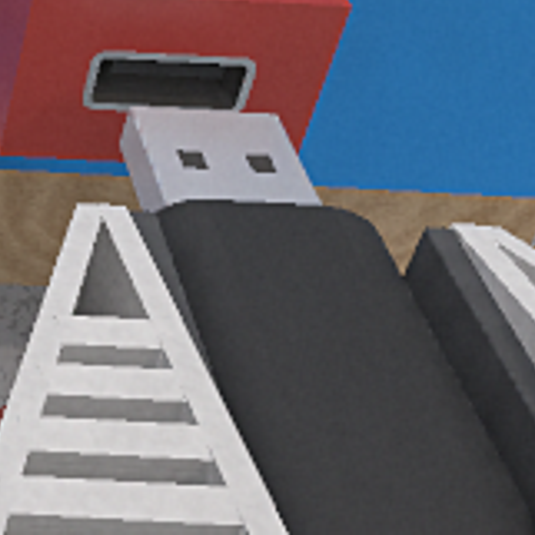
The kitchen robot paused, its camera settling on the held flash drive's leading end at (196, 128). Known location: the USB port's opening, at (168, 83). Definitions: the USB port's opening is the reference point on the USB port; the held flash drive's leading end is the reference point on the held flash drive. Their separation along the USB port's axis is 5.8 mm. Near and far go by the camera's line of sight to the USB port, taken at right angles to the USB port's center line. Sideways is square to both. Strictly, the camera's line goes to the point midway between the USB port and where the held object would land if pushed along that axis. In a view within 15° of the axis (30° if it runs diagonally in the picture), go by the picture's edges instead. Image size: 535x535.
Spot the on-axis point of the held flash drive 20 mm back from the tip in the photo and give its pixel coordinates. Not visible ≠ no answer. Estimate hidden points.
(288, 345)

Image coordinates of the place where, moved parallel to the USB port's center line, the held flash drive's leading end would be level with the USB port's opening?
(175, 79)

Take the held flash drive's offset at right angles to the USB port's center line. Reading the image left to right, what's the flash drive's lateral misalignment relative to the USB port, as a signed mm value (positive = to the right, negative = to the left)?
+1 mm

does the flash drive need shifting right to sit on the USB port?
no

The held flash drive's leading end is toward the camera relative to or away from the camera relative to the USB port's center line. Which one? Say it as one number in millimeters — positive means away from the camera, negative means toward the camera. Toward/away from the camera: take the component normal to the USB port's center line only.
0

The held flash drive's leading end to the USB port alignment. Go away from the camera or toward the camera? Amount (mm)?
0 mm

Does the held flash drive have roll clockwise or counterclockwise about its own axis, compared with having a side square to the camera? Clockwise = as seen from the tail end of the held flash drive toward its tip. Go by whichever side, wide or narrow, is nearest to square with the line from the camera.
clockwise

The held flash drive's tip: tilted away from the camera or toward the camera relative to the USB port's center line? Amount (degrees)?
0°

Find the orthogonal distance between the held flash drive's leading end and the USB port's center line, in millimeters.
1
